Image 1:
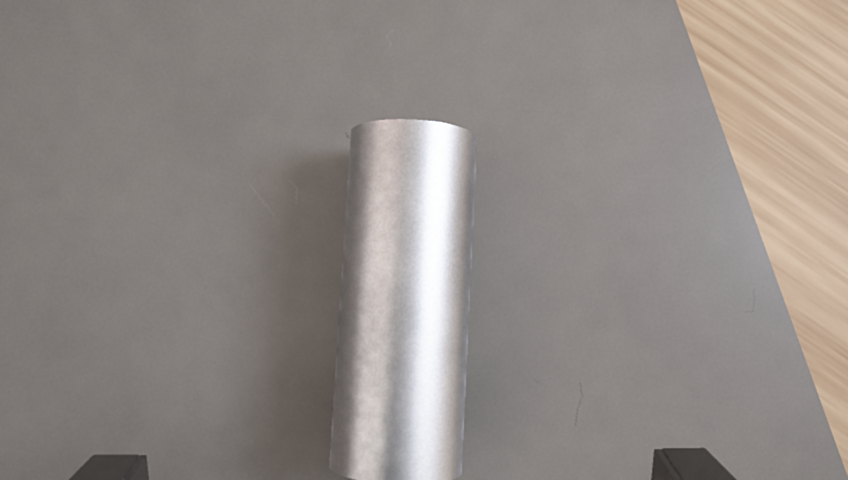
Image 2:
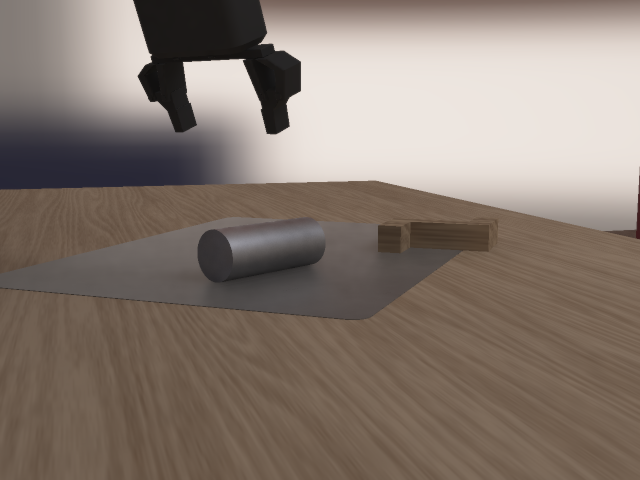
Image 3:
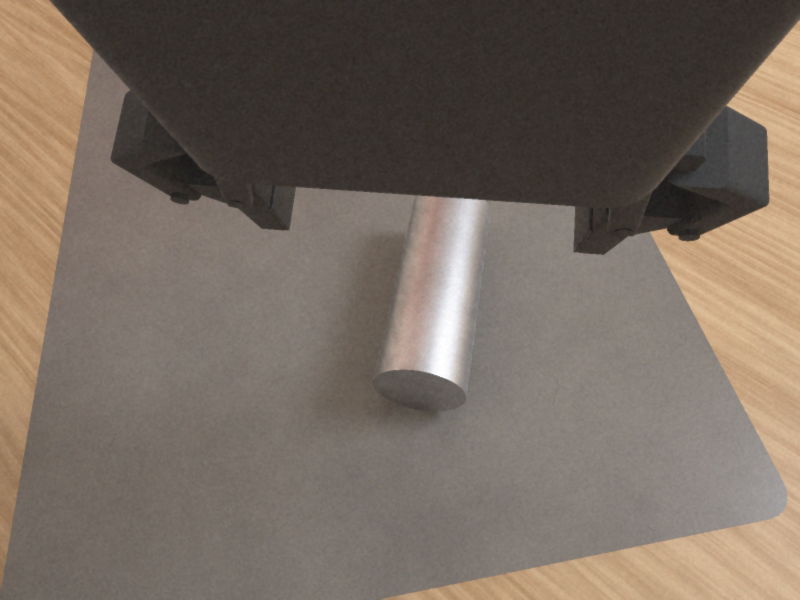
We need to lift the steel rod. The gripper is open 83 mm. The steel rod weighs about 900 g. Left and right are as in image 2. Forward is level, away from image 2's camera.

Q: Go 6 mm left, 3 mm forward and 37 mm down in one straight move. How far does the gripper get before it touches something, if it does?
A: All the way
